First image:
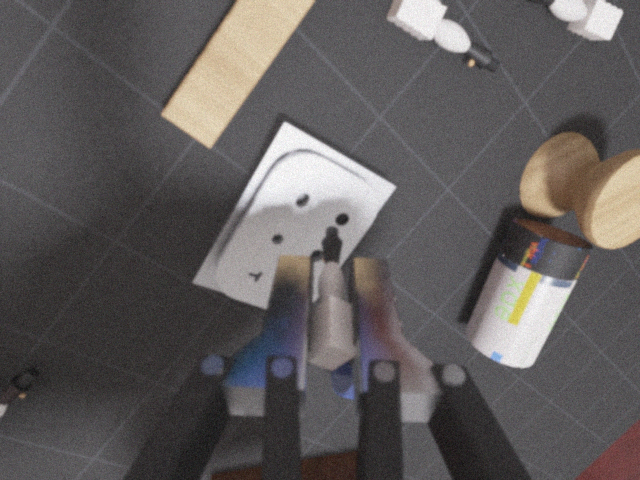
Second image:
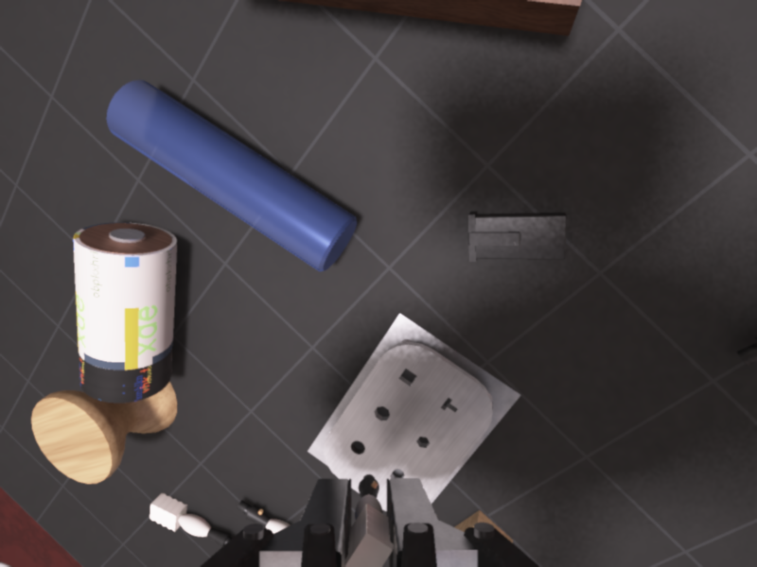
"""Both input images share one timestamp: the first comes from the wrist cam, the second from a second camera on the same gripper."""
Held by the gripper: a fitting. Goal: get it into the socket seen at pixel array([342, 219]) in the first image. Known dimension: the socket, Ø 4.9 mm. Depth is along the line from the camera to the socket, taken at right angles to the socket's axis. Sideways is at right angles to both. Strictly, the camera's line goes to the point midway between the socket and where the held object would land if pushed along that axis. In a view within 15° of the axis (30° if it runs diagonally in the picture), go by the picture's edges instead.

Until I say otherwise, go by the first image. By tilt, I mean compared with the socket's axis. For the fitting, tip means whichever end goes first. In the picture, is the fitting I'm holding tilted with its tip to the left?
No
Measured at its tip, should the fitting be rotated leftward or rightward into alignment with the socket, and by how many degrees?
Leftward, 19°
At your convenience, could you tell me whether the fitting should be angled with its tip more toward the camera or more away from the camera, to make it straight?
Away
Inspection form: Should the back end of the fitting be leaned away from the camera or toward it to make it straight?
The back end should be leaned 5° toward the camera.
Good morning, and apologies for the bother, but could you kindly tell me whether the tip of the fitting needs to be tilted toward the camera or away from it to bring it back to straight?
Away
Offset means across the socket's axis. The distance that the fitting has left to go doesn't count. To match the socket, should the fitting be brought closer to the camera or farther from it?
Farther
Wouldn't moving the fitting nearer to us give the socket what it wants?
No
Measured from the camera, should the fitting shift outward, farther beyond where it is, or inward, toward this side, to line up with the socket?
Outward
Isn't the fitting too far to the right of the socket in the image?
No
